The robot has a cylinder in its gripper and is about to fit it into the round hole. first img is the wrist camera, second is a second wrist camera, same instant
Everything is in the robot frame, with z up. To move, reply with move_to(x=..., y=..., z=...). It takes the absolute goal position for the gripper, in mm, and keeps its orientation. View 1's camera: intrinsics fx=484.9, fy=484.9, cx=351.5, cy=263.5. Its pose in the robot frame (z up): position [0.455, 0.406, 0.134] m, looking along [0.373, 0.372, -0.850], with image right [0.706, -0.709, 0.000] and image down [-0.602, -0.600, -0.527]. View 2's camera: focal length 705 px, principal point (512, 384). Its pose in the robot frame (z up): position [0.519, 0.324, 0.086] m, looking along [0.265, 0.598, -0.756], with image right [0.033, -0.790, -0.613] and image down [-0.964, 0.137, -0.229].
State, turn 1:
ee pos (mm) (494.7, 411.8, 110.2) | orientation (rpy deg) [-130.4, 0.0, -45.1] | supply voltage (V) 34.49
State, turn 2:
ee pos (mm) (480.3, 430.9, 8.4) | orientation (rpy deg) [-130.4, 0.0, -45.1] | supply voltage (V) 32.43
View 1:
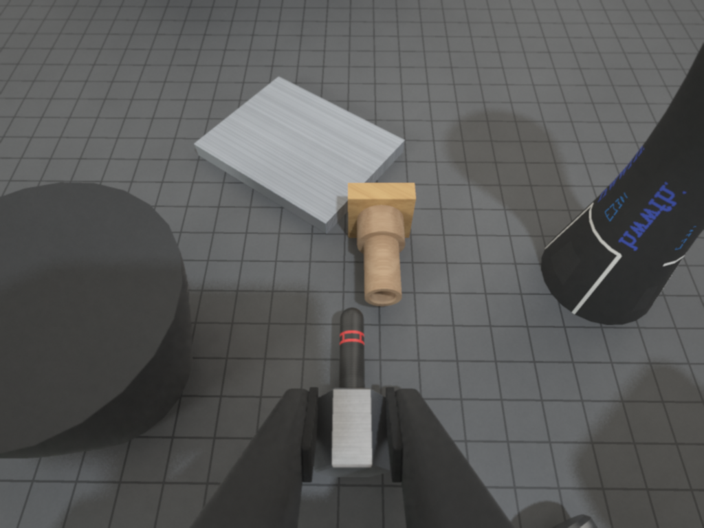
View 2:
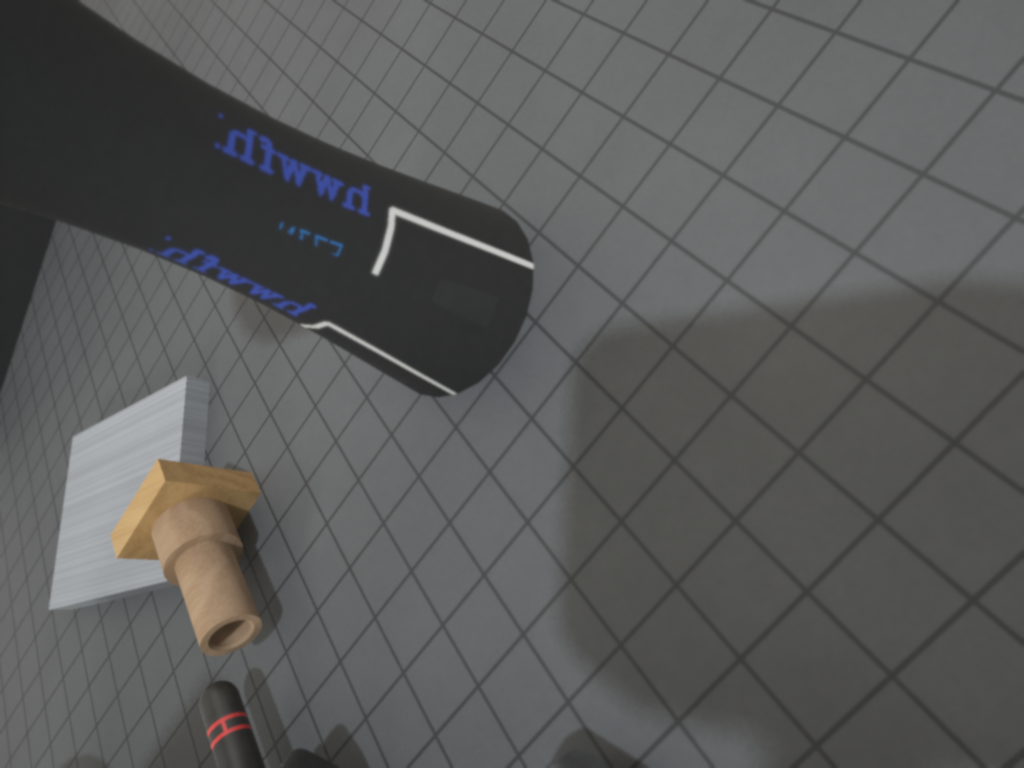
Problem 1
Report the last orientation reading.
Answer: [-130.4, 0.0, -45.1]
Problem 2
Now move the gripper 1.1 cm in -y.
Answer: move_to(x=480.3, y=419.9, z=8.4)
